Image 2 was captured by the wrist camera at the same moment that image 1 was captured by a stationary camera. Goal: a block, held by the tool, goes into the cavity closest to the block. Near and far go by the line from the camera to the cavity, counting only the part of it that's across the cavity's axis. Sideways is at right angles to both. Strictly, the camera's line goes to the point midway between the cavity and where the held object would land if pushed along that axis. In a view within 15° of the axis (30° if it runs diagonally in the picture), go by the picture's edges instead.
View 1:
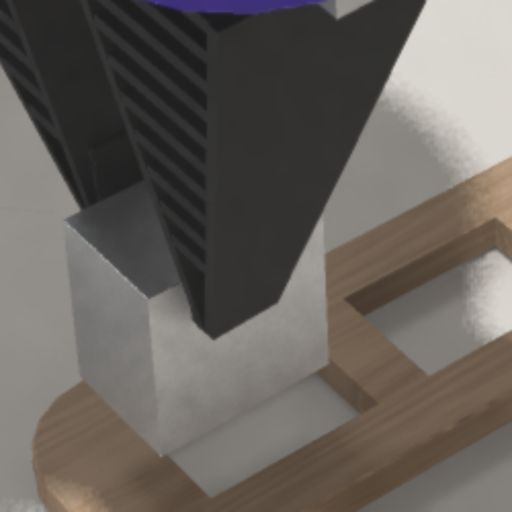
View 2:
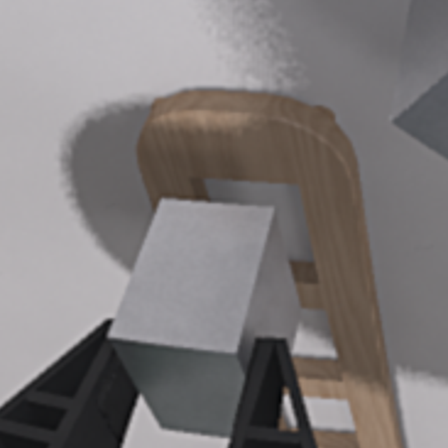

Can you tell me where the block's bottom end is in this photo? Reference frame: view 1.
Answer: (204, 370)

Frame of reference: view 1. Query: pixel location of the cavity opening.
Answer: (253, 408)

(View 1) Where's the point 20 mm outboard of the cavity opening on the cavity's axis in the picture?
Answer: (247, 301)

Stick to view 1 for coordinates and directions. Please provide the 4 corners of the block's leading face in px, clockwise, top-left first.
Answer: (79, 376), (245, 288), (328, 364), (161, 457)

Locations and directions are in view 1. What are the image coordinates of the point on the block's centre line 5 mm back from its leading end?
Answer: (202, 343)

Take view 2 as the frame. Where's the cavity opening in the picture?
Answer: (256, 234)

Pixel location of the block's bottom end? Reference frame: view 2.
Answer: (234, 257)

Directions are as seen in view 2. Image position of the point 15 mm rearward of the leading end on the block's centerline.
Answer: (213, 328)

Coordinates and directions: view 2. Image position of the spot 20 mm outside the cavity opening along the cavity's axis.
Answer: (232, 321)

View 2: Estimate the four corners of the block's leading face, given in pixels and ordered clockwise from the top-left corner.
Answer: (161, 198), (274, 207), (301, 308), (199, 299)

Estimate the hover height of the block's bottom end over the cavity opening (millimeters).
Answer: 11.8

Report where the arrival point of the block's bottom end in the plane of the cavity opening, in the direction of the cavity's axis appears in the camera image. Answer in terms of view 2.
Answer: (249, 207)

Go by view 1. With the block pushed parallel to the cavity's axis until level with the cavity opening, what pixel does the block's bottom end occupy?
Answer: (209, 433)

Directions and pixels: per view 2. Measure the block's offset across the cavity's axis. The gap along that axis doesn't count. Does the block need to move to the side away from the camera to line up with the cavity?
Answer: Yes

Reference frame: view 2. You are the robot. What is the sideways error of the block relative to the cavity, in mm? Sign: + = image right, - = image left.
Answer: -2.6 mm

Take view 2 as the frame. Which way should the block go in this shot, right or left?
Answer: It should go right.
